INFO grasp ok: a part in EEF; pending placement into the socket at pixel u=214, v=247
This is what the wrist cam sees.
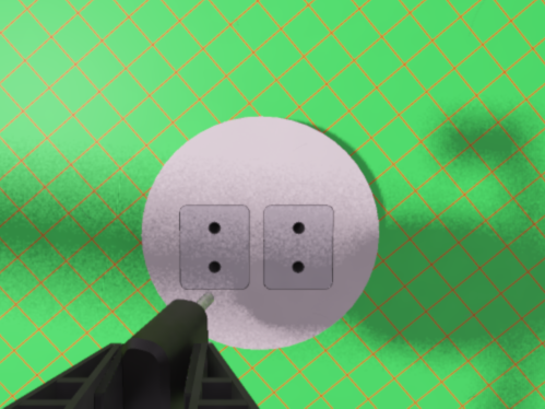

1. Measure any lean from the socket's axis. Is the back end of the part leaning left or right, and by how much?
Left, 21°
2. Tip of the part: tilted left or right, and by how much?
Right by 21°
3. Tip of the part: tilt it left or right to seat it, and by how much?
Left by 21°
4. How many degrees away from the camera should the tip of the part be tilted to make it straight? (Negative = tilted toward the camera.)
3°
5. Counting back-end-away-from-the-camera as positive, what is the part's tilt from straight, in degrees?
3 degrees
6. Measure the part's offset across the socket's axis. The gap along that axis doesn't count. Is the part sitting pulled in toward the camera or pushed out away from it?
Pushed out away from the camera, 14.2 mm.
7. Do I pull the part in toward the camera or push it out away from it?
Pull it in toward the camera, 14.2 mm.
